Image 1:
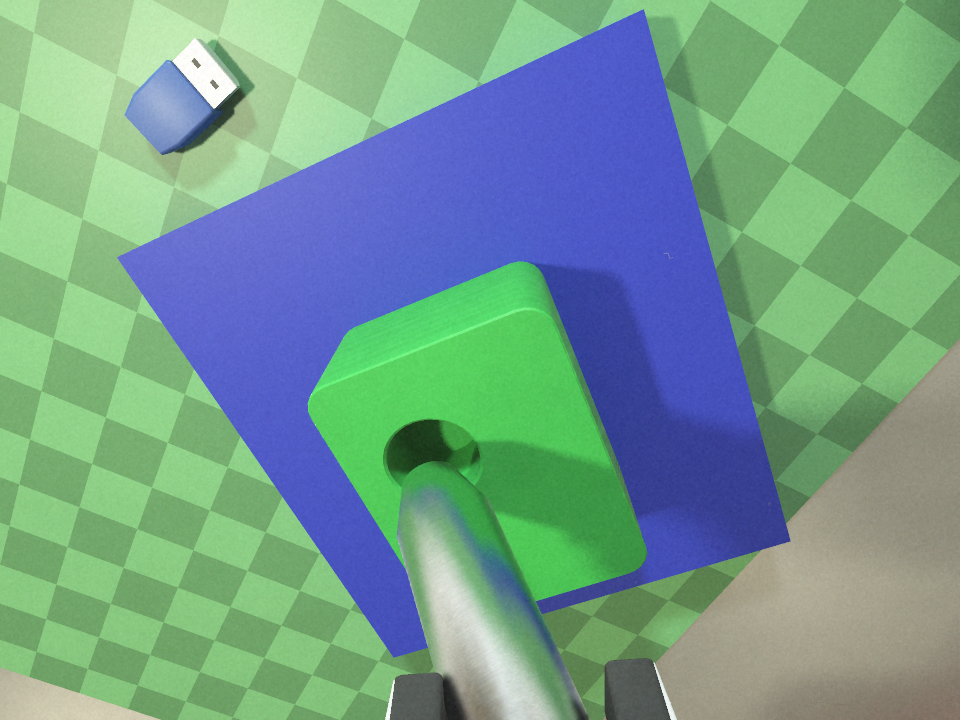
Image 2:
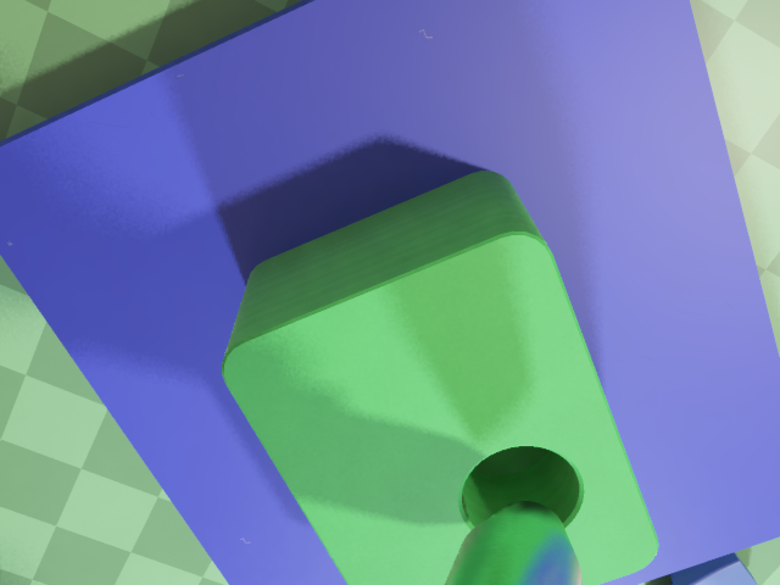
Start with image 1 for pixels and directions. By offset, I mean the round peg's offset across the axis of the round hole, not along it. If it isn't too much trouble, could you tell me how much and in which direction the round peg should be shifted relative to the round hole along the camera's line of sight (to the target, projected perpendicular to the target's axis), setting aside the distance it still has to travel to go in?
1 mm away from the camera
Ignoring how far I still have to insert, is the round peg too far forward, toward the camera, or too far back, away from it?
It's too far forward.
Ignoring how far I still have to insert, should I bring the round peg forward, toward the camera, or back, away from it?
I should bring it back.
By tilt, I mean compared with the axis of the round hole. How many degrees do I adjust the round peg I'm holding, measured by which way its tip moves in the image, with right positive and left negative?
21°
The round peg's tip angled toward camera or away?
toward
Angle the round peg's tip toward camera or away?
away
